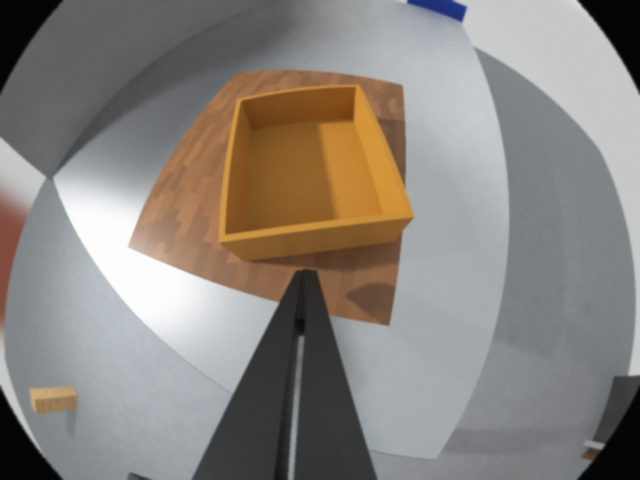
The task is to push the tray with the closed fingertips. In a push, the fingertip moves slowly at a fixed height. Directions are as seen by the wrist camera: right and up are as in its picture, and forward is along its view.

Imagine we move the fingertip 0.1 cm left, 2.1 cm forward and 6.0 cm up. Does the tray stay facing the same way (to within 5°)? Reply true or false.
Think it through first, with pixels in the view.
The push goes from (307, 278) to (307, 187).
In the view, it goes mostly up.
The center of mass is at (307, 162). Projected to the push's height, it's at (306, 157).
The push's line passes through the center of mass.
Pushing up, through the center of mass, slides it with almost no turn.
Answer: true

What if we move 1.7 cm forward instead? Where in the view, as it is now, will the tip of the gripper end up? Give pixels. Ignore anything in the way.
(308, 273)

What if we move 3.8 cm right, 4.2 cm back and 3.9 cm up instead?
(391, 201)

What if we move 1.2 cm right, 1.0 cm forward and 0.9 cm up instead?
(326, 262)
